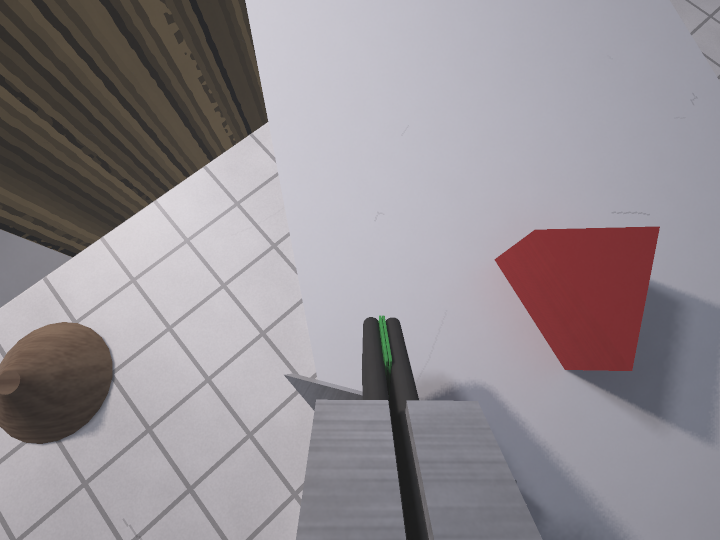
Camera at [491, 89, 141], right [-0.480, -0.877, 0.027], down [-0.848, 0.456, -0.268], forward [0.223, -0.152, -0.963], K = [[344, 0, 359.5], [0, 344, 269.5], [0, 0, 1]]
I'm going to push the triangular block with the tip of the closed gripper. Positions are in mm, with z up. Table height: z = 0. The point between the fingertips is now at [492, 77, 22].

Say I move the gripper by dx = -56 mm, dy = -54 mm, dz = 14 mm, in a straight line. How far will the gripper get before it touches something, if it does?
All the way

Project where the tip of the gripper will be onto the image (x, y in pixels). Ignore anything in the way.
[642, 423]

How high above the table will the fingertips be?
36 mm
